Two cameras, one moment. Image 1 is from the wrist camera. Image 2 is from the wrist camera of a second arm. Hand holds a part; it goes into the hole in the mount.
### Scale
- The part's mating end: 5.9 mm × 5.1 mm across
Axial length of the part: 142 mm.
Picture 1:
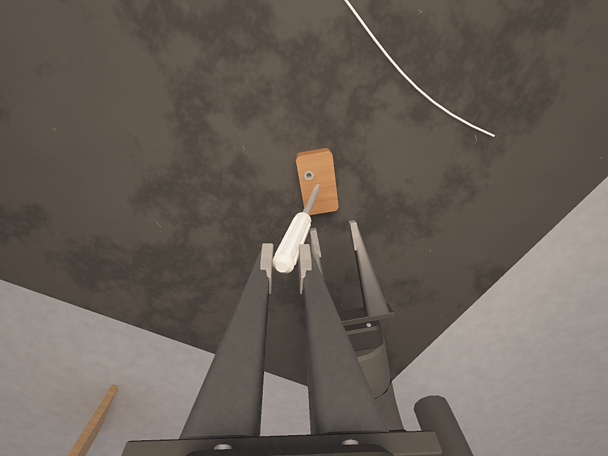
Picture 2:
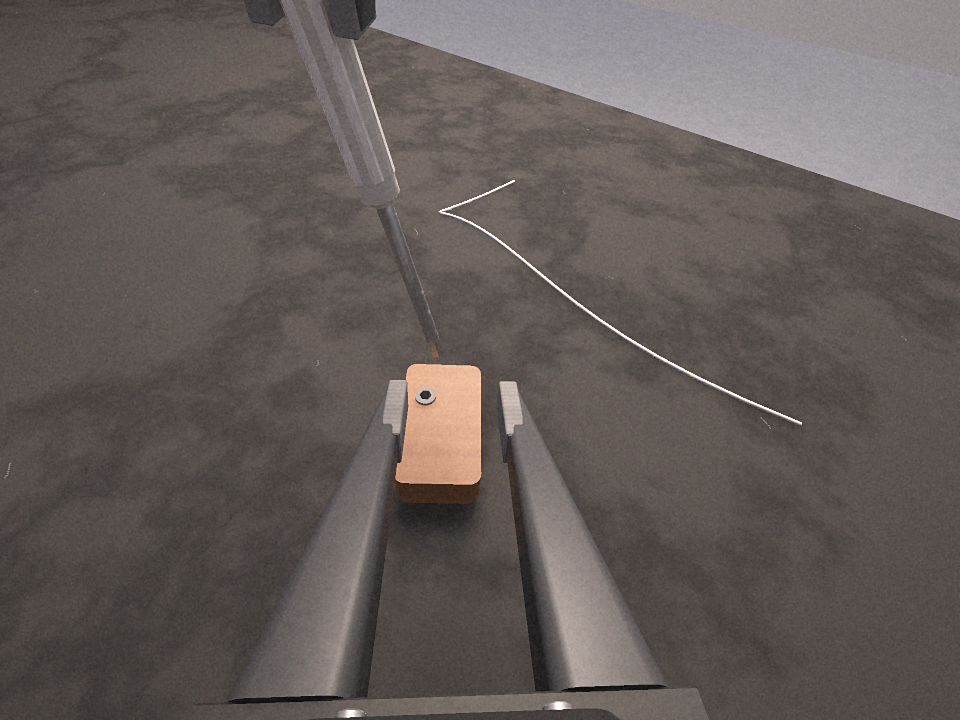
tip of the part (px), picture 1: (318,186)
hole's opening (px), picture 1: (308,175)
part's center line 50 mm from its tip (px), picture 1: (309,205)
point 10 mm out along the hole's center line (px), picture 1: (309,177)
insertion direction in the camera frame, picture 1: [-0.03, -0.44, 0.90]
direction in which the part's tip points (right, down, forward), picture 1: [0.20, -0.46, 0.86]
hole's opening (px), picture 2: (425,394)
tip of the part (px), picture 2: (437,353)
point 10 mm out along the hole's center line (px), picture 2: (424,383)
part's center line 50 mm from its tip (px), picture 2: (406,266)
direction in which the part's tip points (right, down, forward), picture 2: [0.17, 0.65, 0.74]
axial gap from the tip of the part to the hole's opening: 36.2 mm
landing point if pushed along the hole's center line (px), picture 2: (438,399)
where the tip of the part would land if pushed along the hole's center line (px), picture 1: (315,176)
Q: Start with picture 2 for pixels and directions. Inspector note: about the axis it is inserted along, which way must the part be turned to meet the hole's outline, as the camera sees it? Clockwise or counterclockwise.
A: counterclockwise
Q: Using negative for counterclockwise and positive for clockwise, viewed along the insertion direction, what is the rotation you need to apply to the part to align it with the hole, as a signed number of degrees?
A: -12.4°
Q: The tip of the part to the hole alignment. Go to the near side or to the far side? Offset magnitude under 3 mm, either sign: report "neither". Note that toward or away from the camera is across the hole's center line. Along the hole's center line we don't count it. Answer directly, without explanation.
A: far side
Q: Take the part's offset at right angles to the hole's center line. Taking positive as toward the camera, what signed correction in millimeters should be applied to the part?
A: -3.6 mm
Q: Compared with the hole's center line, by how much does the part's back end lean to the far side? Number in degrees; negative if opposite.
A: 1.5
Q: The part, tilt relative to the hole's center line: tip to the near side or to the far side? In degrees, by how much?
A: near side, 1.5 degrees
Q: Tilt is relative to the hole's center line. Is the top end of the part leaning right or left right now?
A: Left
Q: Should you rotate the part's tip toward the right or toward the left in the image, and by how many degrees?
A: Toward the left, 12.8°
